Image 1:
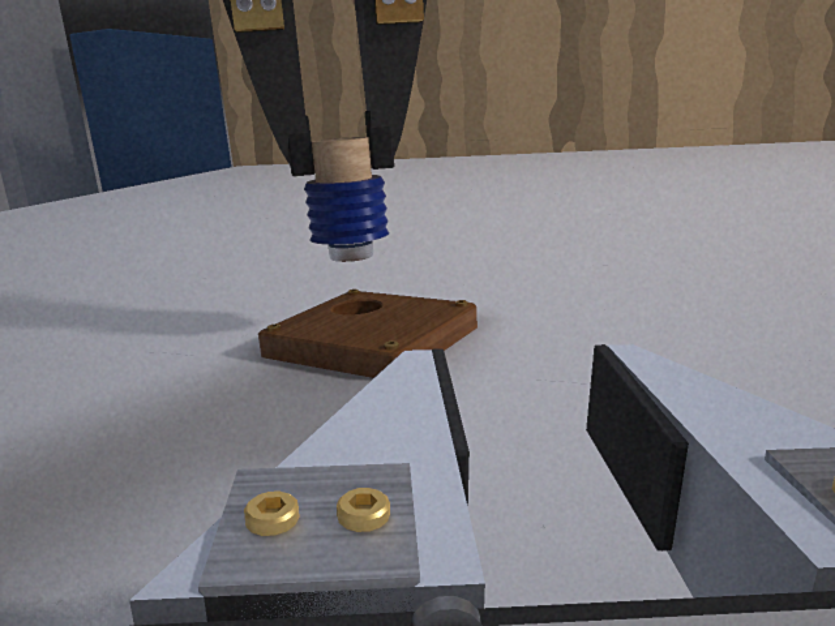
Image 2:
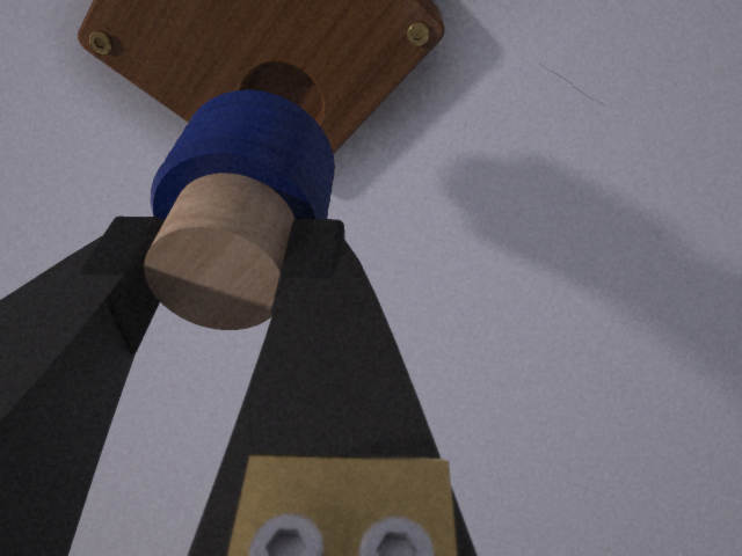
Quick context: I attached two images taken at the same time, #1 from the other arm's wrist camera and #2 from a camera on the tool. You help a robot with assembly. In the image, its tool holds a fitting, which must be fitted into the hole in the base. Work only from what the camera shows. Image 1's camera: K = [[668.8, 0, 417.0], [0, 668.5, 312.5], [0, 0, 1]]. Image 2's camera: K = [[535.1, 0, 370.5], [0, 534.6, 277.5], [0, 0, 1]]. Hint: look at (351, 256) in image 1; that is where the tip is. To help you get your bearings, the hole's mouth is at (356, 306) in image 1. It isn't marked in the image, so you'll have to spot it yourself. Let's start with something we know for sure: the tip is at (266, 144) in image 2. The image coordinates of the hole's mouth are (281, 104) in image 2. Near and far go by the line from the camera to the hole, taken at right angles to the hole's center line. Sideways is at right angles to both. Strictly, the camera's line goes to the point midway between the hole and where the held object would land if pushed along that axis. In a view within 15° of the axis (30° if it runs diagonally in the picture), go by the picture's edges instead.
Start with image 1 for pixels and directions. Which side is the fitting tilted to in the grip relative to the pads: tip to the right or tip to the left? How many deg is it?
0 deg

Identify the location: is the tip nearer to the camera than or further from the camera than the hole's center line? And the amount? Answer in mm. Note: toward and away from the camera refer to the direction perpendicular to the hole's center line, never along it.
0.0 mm

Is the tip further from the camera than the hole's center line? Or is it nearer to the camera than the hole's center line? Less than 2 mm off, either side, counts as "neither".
neither

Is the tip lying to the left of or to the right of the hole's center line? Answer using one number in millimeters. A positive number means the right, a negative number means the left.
0.0
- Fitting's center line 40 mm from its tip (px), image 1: (341, 158)
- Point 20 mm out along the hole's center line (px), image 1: (352, 260)
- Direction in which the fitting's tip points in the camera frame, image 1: [0.07, 0.95, 0.30]
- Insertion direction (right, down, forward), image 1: [0.07, 0.95, 0.30]
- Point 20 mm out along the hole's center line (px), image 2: (268, 141)
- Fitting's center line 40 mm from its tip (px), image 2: (225, 254)
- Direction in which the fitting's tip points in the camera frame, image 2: [0.03, -0.66, 0.75]
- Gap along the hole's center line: 21.7 mm
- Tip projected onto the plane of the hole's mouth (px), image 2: (281, 104)
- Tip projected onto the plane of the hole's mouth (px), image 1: (356, 306)
